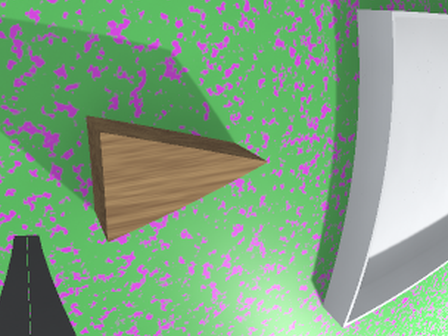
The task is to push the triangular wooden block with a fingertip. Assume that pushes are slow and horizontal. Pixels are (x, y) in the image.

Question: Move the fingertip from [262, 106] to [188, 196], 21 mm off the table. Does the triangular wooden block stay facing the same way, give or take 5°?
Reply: No.
